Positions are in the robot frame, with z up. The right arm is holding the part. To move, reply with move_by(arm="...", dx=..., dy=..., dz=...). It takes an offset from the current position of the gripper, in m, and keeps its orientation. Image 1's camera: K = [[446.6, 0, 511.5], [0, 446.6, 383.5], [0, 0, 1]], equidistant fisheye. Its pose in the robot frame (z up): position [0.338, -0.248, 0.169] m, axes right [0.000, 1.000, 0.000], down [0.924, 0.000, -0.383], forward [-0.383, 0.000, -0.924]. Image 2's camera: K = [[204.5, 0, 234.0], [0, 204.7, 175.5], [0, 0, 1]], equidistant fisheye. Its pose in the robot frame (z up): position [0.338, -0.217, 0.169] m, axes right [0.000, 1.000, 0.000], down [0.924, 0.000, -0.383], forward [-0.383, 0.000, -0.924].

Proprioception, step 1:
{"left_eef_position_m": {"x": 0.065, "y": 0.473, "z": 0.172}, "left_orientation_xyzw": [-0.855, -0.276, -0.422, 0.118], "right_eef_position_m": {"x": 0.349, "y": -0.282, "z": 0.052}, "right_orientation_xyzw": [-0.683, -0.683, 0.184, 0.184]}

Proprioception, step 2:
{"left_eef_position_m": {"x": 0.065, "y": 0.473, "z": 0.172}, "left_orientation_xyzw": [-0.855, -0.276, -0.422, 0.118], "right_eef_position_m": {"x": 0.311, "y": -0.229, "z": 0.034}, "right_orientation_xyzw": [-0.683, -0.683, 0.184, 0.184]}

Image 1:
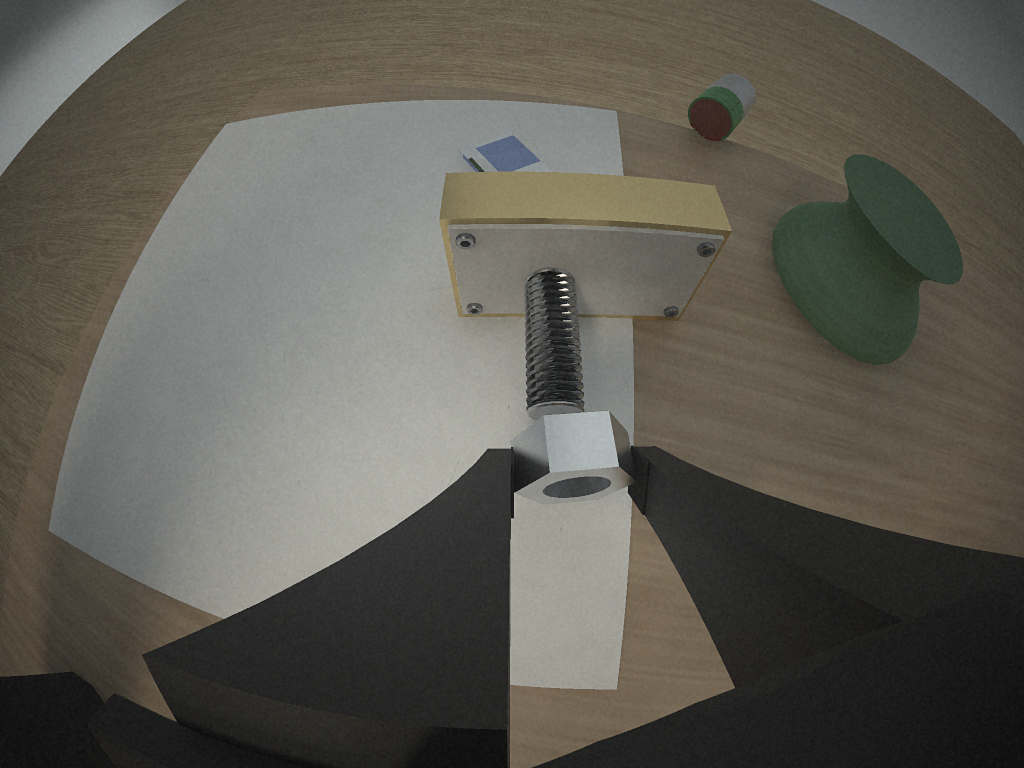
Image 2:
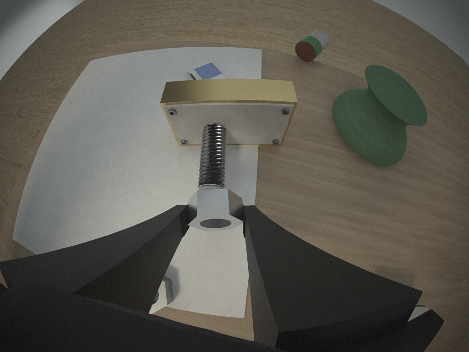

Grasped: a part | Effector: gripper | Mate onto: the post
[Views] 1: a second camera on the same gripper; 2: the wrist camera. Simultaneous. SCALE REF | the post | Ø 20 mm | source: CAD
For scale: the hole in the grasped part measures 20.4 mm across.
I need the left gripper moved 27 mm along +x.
move_by(arm="left", dx=0.027, dy=0.000, dz=0.000)

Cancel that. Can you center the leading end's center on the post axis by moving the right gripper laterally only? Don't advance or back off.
move_by(arm="right", dx=0.000, dy=-0.004, dz=-0.007)
